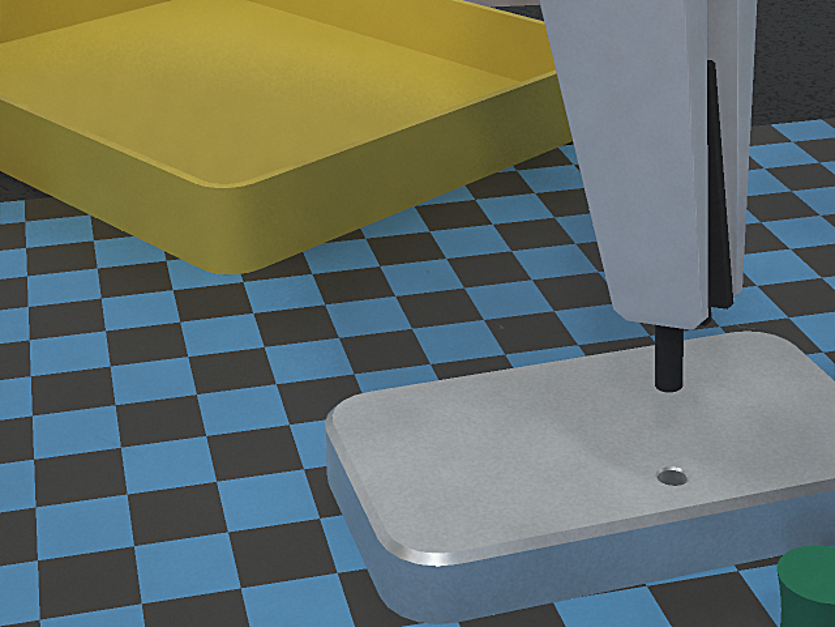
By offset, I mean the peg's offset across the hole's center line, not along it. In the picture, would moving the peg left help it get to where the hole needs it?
No
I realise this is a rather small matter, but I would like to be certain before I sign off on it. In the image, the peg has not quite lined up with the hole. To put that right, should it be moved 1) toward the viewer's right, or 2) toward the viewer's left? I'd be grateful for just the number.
1
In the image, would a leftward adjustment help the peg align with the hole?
No
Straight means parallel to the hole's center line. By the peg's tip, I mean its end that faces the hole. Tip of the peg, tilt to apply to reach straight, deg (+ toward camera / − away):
3.9°
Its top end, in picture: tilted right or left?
left
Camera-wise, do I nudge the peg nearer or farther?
farther
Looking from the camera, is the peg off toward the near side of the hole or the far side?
Near side
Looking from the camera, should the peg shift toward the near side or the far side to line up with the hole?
Far side
